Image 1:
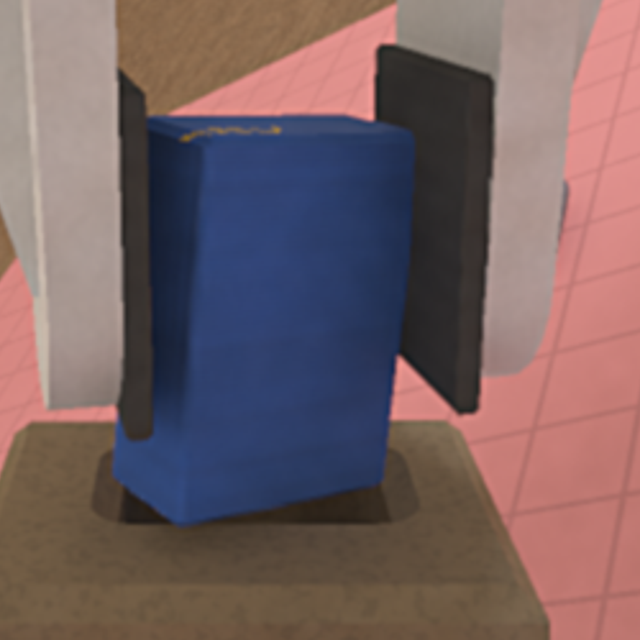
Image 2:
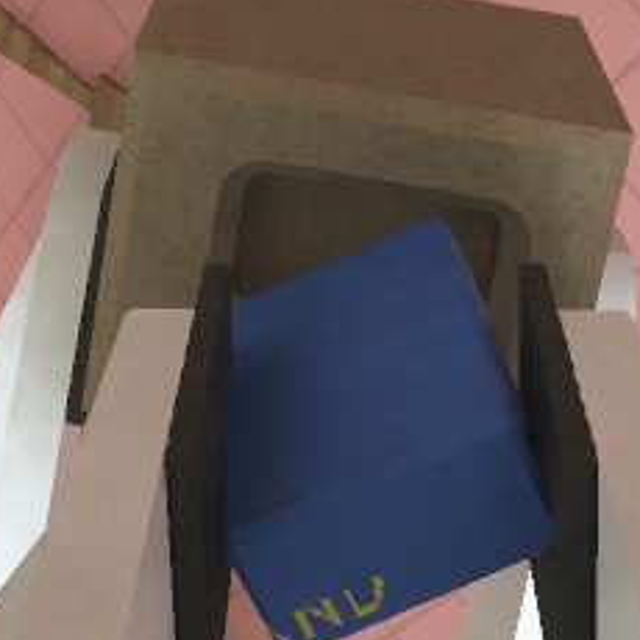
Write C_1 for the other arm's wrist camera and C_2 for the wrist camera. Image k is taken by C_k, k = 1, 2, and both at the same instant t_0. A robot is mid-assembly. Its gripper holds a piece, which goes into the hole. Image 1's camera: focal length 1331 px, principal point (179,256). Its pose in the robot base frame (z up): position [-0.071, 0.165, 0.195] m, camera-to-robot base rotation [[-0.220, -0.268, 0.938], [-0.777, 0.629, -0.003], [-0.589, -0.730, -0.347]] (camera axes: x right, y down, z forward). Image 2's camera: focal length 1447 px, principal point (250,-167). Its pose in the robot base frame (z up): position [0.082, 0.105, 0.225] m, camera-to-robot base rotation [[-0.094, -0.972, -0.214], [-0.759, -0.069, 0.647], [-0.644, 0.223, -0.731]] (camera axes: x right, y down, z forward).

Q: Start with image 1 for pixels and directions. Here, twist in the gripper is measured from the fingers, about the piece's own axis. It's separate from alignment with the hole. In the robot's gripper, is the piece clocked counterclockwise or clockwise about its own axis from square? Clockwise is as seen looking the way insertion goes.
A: Counterclockwise
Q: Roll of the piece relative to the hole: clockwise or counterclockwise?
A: Counterclockwise
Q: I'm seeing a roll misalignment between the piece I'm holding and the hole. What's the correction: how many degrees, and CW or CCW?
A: 34° CW
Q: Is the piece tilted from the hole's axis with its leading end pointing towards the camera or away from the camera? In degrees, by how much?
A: 2° towards
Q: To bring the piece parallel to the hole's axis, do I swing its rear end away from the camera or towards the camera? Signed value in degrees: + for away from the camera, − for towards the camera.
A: -2
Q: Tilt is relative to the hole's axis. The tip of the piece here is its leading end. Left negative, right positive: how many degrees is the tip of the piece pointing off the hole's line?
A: -5°
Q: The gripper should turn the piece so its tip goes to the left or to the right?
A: So the tip goes to the right.
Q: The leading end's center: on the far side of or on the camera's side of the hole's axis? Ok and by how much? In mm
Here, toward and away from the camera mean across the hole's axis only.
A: 3.2 mm to the camera's side
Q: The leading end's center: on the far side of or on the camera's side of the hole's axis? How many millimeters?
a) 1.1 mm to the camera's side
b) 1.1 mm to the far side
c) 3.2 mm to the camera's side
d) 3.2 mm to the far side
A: c
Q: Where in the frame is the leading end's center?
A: (249,484)
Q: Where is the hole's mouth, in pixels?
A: (253,480)
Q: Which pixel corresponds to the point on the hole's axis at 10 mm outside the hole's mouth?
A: (253,361)
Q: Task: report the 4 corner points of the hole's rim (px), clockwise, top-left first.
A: (124,451), (378,450), (396,512), (114,512)
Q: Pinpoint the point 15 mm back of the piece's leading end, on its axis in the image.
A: (267,297)
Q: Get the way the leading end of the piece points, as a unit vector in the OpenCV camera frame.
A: [-0.08, 0.97, 0.24]
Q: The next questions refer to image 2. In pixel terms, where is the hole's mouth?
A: (365,267)
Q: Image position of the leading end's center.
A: (353,309)
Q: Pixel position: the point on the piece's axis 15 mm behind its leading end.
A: (374,420)
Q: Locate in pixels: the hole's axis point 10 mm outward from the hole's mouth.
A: (366,335)
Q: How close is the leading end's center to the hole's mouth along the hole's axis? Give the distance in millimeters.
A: 1.1 mm
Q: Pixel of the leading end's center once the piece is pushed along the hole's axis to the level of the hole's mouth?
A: (353,302)
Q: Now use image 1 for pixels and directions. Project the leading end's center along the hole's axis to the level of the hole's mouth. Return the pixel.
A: (249,497)
